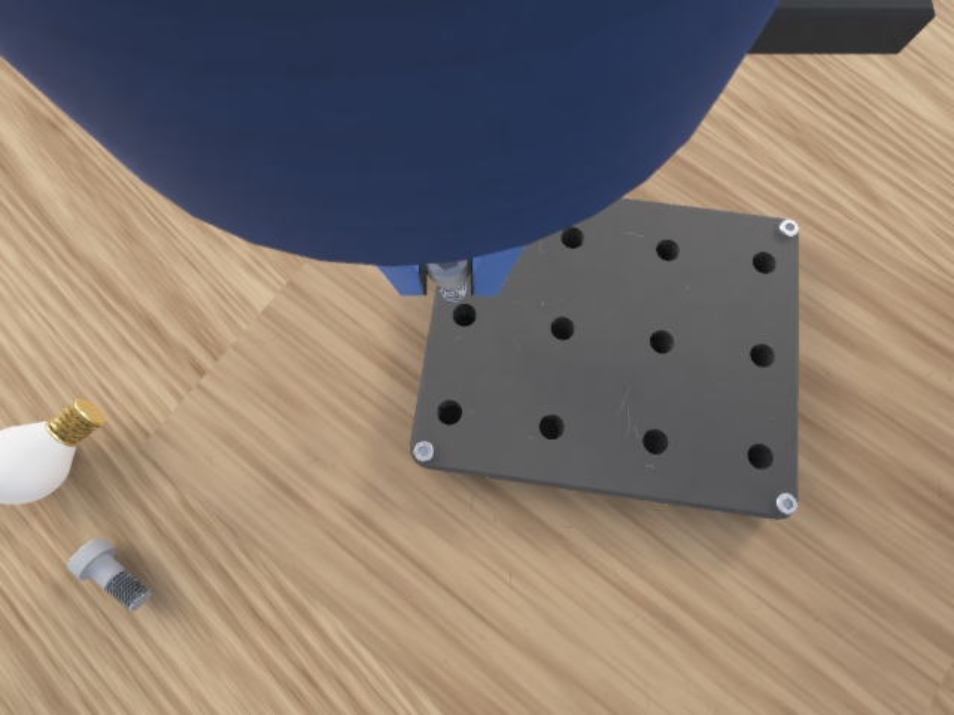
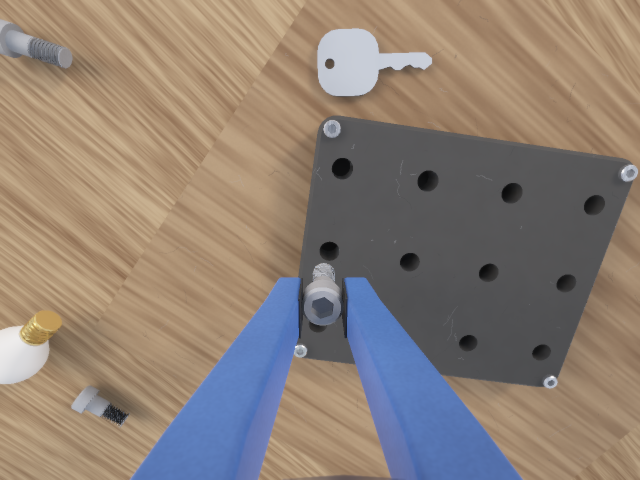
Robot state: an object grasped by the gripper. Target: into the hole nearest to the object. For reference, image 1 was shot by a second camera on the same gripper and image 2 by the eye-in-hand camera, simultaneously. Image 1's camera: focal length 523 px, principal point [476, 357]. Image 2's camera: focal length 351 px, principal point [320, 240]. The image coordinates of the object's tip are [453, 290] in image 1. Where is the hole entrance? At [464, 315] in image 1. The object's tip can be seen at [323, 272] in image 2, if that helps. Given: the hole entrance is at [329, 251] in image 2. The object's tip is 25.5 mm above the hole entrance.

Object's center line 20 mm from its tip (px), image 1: [448, 266]
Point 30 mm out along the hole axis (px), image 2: [331, 277]
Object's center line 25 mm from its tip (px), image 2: [322, 305]
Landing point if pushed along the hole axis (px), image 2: [323, 251]
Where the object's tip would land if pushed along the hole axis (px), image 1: [456, 315]
